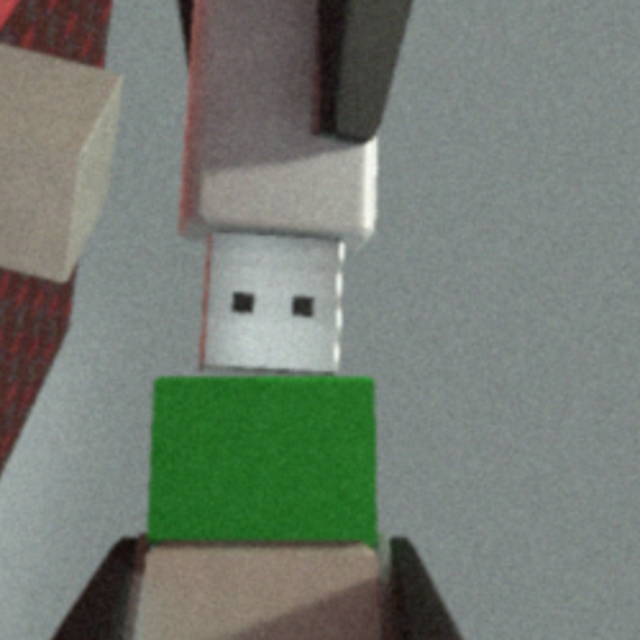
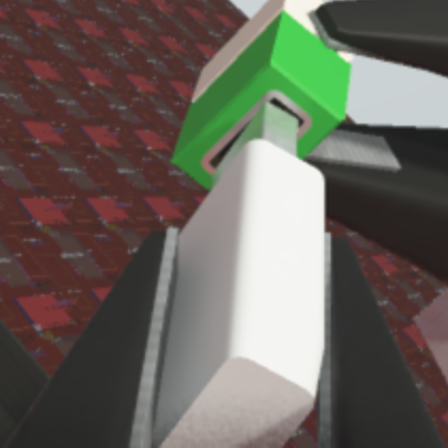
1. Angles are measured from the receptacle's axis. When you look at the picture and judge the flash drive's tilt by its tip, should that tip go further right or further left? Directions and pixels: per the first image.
The tip should go further right.
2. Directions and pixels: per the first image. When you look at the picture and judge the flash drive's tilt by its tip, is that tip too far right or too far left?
The tip is too far left.
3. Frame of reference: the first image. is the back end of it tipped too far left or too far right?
right
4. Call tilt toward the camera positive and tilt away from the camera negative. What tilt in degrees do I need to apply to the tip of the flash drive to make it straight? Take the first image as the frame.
+4°
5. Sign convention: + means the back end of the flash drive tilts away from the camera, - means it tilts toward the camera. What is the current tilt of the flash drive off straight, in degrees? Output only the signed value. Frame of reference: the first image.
-4
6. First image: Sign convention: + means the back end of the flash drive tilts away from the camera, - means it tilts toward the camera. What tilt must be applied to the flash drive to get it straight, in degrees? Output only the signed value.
+4
